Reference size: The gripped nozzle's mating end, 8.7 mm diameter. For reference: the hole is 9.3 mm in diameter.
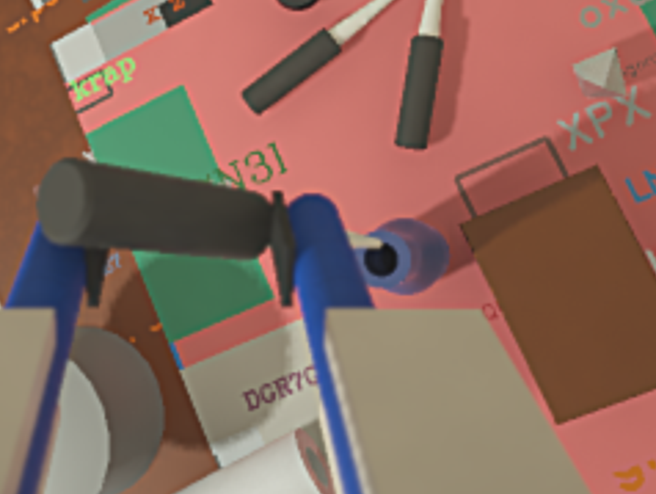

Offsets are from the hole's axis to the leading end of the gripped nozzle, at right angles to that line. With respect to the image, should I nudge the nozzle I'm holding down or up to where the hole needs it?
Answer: down
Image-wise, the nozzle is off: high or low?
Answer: High
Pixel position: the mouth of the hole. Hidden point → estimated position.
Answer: (381, 259)
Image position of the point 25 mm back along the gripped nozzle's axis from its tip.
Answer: (317, 234)
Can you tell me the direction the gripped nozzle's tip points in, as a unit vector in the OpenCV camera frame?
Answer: [0.67, 0.13, 0.73]
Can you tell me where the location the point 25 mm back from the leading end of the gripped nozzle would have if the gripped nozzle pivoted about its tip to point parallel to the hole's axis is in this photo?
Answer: (365, 242)
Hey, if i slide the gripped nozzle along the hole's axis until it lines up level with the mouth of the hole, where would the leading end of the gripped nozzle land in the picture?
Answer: (390, 243)
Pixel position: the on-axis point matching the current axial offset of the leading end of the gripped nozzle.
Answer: (368, 261)
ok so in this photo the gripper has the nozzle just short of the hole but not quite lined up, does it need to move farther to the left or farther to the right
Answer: farther to the left
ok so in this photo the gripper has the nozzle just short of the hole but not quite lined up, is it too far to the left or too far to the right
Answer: too far to the right
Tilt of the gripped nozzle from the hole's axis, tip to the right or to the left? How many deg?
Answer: 25° right
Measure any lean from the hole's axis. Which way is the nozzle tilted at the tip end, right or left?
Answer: Right
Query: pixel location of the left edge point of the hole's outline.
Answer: (363, 259)
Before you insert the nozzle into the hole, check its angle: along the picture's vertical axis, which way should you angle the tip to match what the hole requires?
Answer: Up
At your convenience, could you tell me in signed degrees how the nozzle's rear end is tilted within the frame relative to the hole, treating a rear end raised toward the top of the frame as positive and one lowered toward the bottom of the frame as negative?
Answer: +4°
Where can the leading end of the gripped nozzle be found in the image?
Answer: (378, 243)
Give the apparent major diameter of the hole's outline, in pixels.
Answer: 36
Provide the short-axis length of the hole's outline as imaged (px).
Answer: 35
